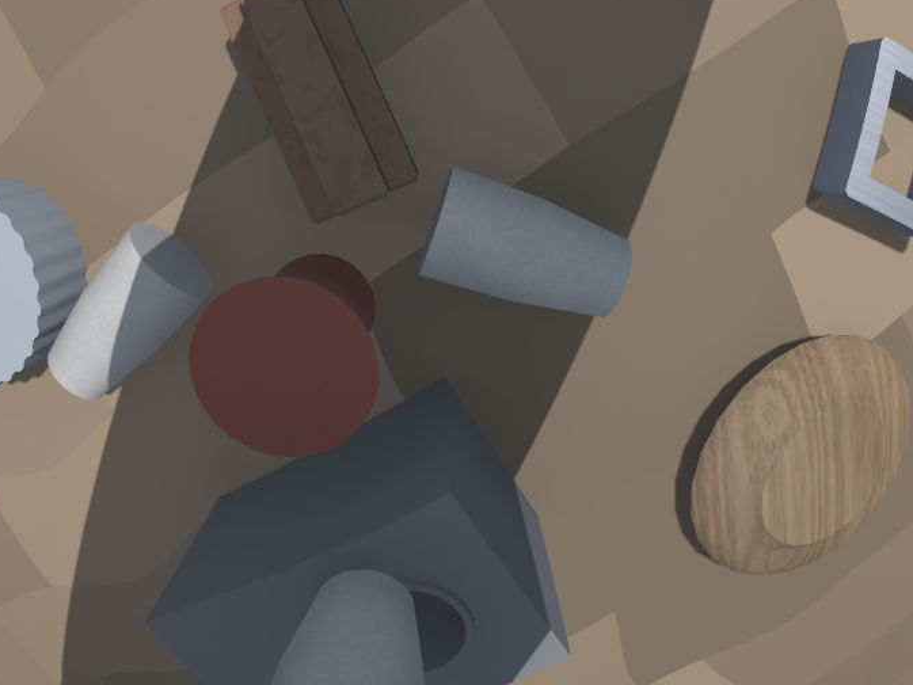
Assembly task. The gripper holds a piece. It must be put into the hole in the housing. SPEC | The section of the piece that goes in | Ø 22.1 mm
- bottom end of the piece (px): (364, 607)
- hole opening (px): (403, 635)
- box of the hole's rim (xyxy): [341, 590, 465, 674]
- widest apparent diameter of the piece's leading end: 98 px
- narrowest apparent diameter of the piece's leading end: 72 px
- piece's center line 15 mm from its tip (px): (354, 662)
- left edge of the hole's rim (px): (340, 628)
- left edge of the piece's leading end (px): (316, 601)
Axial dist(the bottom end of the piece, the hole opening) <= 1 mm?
yes
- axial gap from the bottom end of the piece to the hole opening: 0.7 mm
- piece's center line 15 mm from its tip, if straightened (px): (355, 666)
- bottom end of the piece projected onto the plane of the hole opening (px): (365, 605)
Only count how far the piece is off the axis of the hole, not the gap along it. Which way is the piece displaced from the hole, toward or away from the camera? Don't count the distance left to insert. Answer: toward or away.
toward
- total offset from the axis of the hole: 9.9 mm
